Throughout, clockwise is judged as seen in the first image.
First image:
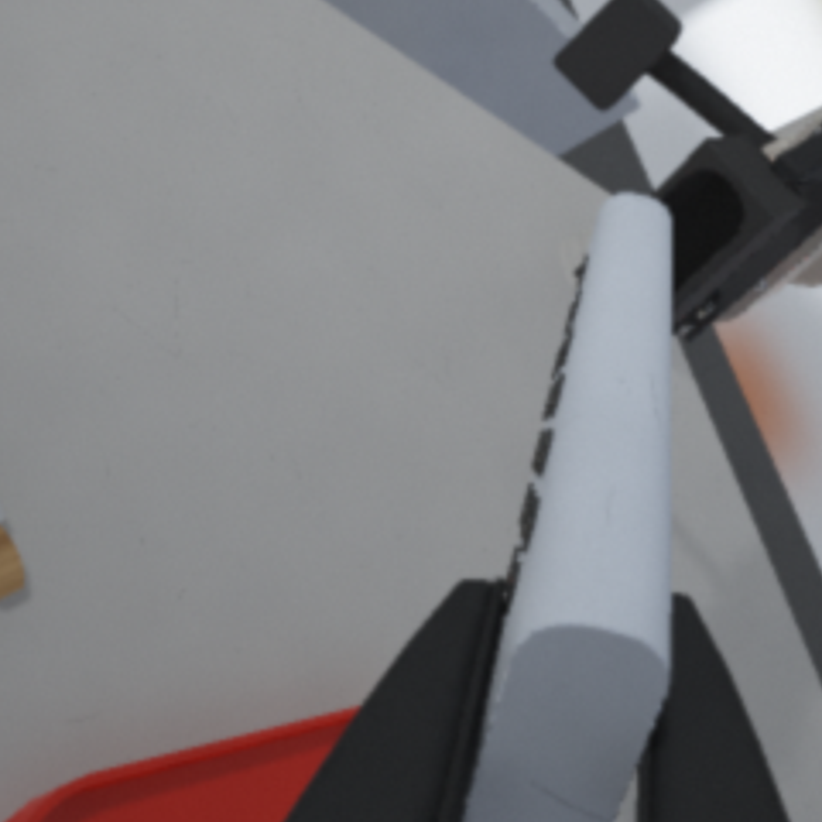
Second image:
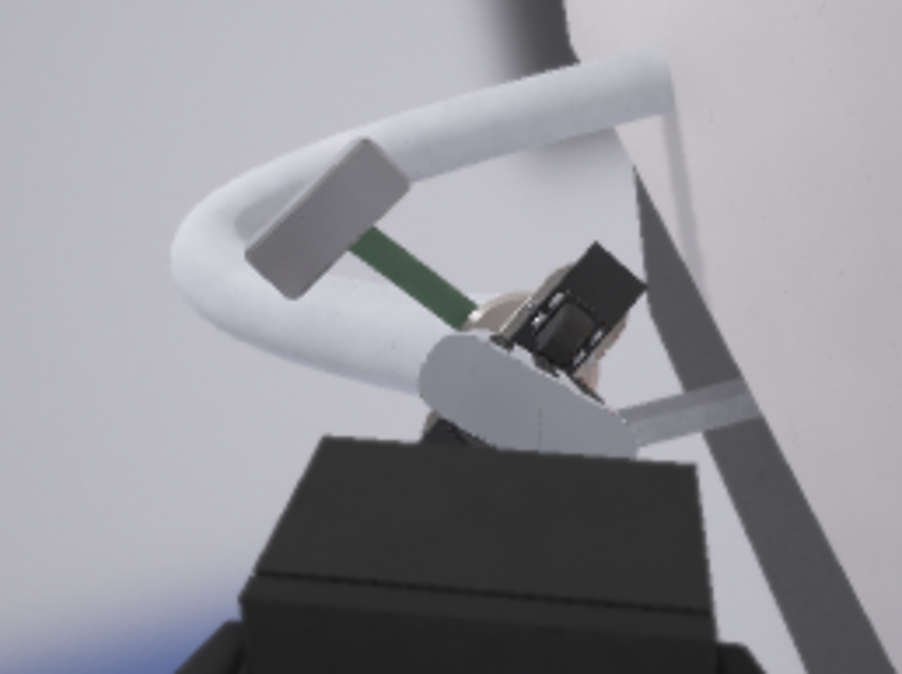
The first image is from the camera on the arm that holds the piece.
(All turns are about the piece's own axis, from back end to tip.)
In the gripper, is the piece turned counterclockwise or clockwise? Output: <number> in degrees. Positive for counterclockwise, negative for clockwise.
-12

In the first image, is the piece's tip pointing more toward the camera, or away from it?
Away
